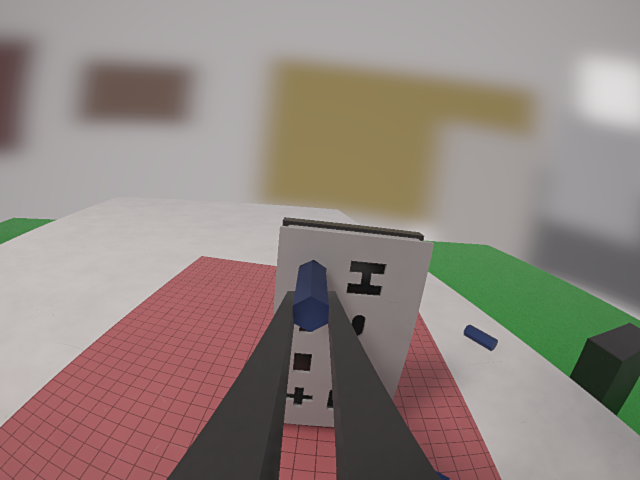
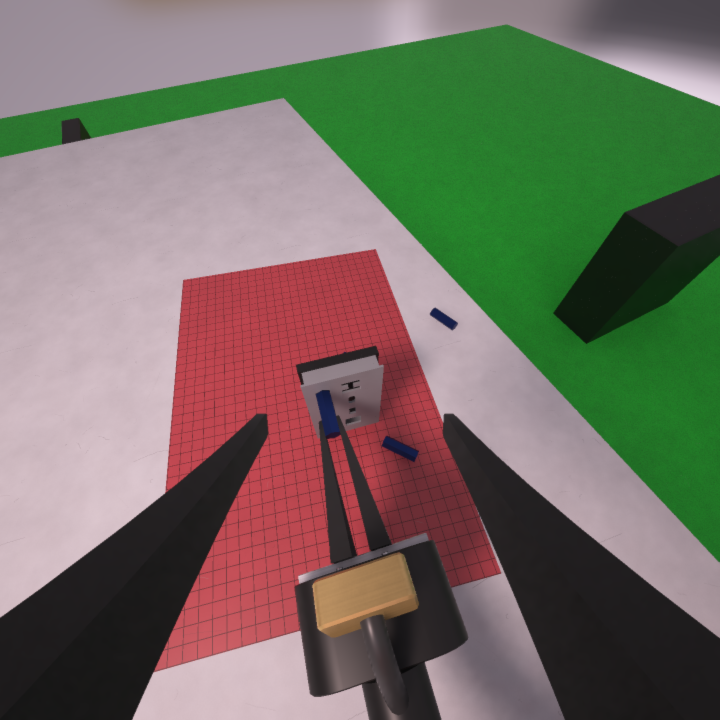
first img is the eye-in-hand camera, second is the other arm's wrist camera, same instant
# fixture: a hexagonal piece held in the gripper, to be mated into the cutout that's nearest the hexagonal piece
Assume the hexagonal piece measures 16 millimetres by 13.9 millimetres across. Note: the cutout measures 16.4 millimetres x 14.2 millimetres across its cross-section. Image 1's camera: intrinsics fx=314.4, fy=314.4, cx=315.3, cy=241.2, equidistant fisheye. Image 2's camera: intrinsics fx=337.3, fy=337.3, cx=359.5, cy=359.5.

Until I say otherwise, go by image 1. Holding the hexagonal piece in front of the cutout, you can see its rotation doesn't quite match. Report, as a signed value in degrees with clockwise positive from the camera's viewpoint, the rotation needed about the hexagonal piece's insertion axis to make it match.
+6 degrees
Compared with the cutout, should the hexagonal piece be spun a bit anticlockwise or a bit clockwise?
clockwise
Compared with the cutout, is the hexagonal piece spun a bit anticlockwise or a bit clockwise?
anticlockwise
